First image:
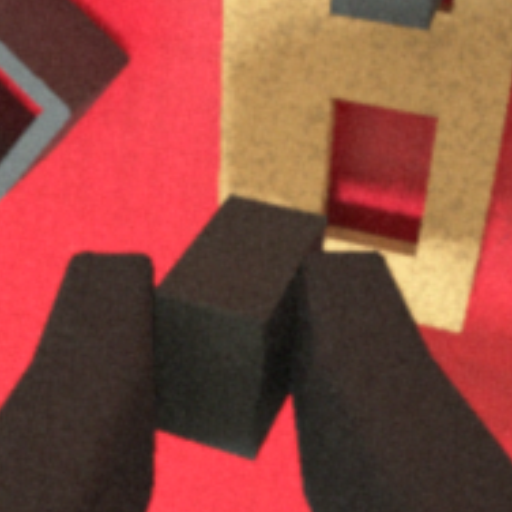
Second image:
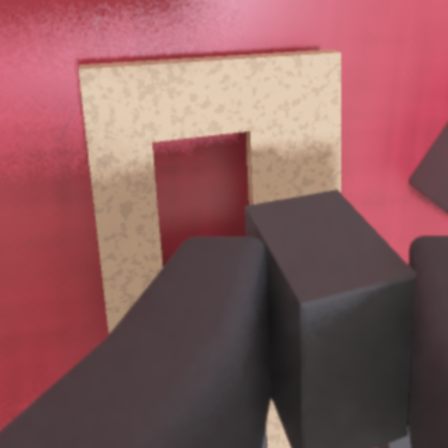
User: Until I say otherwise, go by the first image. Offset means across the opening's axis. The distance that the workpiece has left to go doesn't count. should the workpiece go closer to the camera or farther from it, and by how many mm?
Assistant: closer to the camera, 2.6 mm
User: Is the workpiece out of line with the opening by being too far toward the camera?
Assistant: No
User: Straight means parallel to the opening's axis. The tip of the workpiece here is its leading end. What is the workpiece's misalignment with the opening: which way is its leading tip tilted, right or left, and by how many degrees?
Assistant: Right, 1.7 degrees
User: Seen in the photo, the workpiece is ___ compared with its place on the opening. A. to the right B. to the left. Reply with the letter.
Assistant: B
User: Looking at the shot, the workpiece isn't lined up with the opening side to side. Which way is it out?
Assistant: Left
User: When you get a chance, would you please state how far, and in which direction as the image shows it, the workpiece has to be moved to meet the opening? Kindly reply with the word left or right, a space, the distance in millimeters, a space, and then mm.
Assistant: right 6.5 mm
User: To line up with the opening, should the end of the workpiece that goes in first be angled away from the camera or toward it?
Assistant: toward
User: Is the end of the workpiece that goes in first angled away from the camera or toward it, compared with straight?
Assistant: away
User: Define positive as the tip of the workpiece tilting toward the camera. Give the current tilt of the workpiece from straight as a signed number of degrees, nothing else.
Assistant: -1.6
